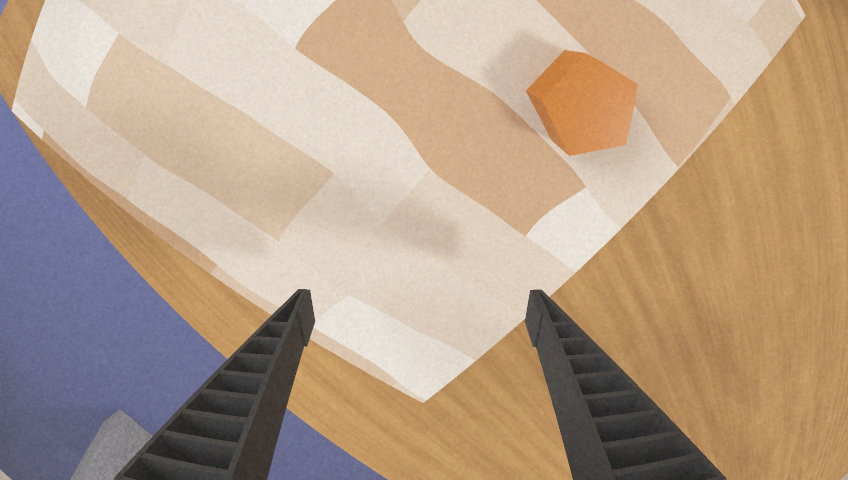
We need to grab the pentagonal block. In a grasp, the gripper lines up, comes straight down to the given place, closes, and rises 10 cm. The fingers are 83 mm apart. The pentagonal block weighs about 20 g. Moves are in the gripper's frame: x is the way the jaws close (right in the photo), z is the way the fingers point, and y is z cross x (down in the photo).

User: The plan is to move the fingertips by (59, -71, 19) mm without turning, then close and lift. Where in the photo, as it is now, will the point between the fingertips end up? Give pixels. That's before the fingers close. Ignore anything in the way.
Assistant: (581, 115)

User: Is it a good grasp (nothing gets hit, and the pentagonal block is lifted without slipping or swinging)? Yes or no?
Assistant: Yes
